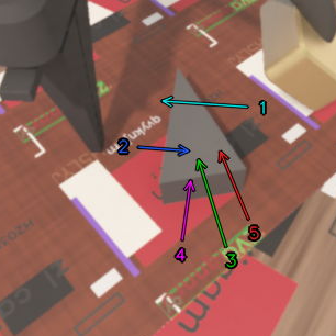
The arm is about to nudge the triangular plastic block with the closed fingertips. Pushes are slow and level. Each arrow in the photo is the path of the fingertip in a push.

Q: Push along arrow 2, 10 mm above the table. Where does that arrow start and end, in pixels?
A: From (138, 147) to (188, 150)

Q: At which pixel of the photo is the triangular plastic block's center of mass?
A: (194, 148)

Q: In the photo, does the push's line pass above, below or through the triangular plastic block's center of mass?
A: Through it

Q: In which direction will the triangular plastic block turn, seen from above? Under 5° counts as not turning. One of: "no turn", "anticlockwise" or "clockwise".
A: no turn
